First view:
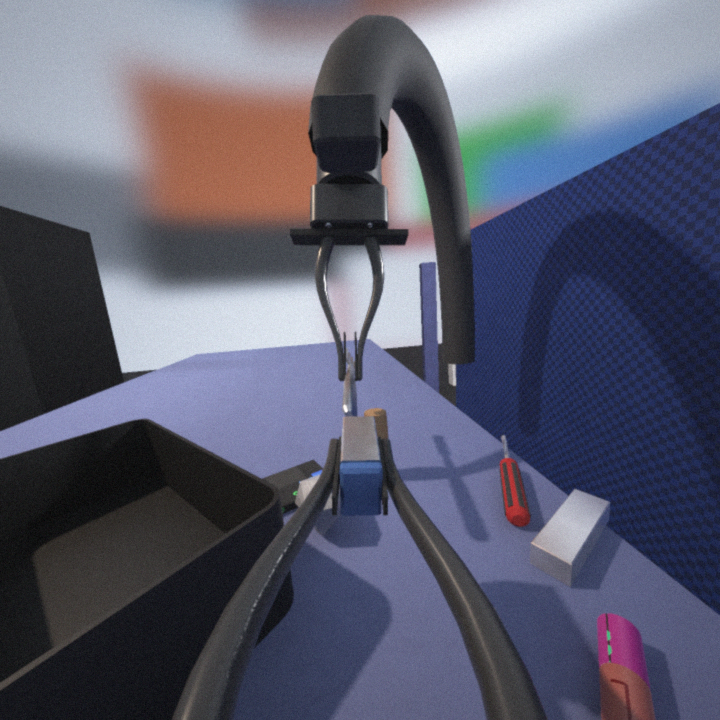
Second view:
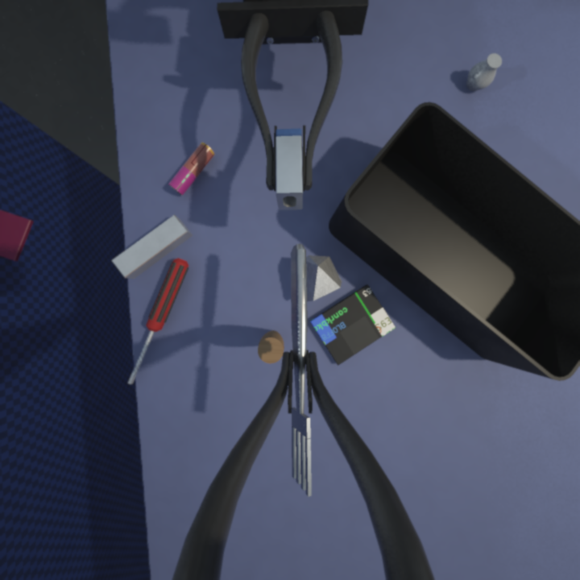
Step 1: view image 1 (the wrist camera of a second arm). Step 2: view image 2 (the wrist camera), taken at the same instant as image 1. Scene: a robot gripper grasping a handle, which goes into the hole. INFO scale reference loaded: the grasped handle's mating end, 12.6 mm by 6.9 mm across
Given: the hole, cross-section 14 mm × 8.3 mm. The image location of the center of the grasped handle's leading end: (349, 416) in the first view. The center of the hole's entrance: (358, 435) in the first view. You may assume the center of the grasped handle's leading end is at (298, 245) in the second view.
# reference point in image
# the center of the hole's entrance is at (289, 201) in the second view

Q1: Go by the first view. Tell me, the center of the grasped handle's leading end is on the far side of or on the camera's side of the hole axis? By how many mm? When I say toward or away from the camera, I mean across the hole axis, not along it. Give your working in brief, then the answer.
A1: The first view: leading end at (349, 416), hole at (358, 435)
The second view: leading end at (298, 245), hole at (289, 201)
Let g be the gap along the axis, d the offset away from the first view's camera, and s the offset to the right in the first view
s ≈ -4.8 mm
In the first view it looks 11.1 mm out along the axis: 0.51 g - 0.86 d - 0.03 s = 11.1
In the second view it looks 25.5 mm out along the axis: 0.89 g + 0.46 d + 0.01 s = 25.5
Solving: g = 27.0 mm, d = 3.3 mm
Answer: 3.3 mm to the far side
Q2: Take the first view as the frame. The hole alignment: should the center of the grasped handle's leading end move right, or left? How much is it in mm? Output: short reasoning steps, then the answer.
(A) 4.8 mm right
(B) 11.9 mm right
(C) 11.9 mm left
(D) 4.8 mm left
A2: Leading end at (349, 416), hole at (358, 435)
Gap along the axis ≈ 27.1 mm
Pushed straight in, it lands at (349, 441)
Its miss has a component of 9.5 px left
Scale that way ≈ 1.98 px/mm
Offset = 9.5 / 1.98 = 4.8 mm
Answer: A
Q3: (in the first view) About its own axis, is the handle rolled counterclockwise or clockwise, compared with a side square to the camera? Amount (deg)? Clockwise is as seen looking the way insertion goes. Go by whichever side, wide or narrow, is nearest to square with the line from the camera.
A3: 29° clockwise
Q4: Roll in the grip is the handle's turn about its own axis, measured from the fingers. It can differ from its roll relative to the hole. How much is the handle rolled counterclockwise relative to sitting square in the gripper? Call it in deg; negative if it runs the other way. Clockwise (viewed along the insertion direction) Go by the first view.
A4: -28
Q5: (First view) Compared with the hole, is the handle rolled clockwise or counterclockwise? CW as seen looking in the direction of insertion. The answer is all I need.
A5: Clockwise
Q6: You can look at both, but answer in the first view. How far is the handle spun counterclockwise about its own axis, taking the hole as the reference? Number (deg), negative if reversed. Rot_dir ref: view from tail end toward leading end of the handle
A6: -28
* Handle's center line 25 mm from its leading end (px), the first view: (350, 399)
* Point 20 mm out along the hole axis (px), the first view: (358, 417)
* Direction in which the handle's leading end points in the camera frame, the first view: [0.03, 0.28, -0.96]
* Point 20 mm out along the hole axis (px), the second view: (290, 232)
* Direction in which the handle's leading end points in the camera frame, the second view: [-0.01, -0.99, 0.13]
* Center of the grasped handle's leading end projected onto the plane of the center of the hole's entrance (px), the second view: (297, 204)
